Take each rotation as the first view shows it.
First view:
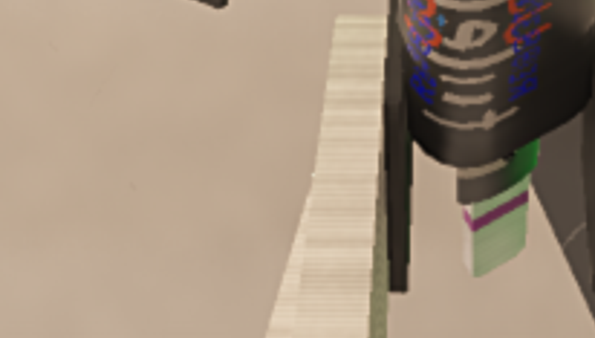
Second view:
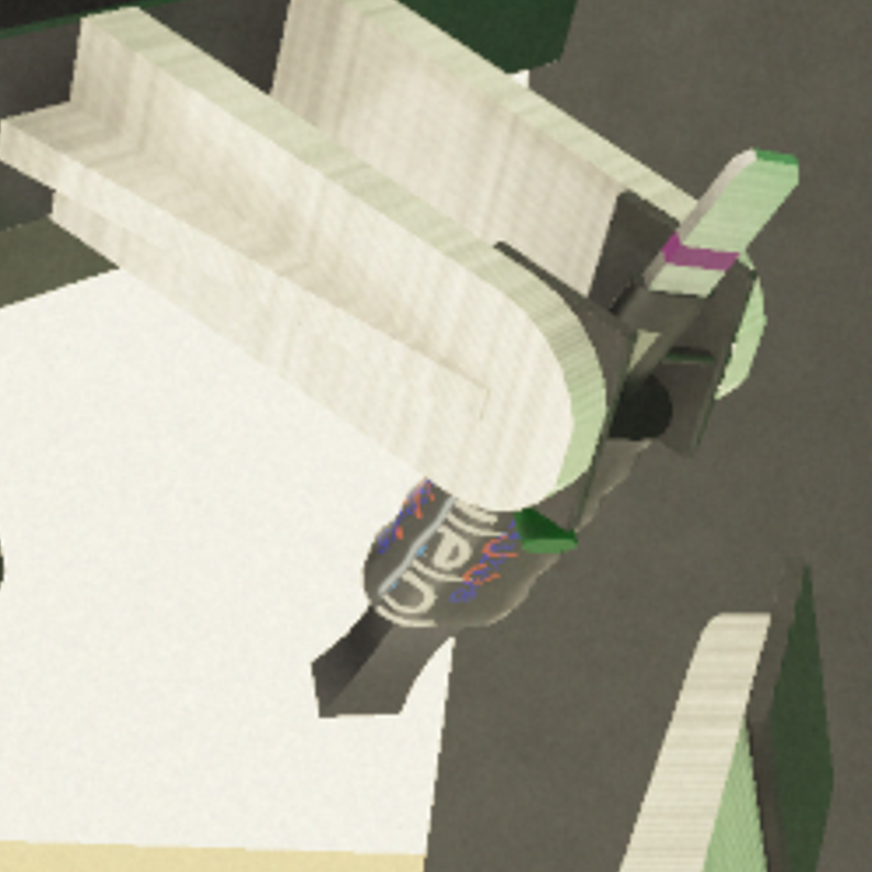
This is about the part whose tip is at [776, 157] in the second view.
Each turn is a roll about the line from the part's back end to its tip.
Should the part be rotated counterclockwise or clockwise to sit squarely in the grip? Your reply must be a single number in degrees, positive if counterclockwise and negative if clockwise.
-30

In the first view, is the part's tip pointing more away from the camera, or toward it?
away

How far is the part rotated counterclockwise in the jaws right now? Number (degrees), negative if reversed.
30
